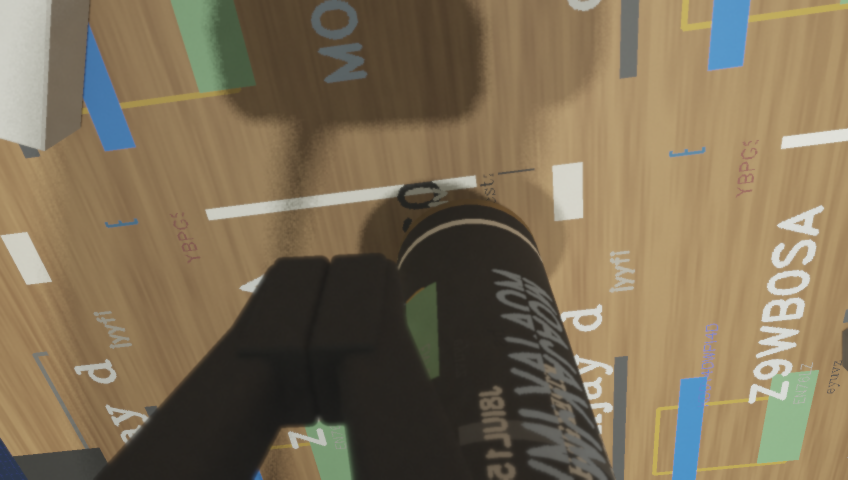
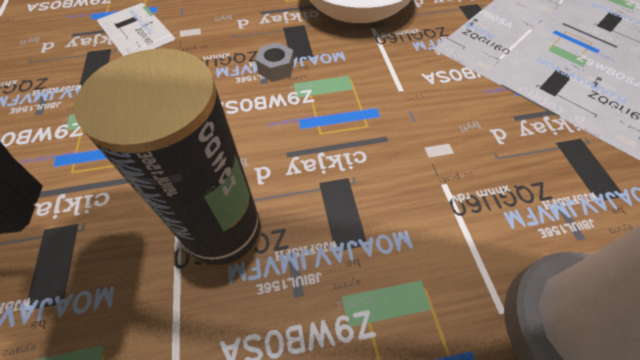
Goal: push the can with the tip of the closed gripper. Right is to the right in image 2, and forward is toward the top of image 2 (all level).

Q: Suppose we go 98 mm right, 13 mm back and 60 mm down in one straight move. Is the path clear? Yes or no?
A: No
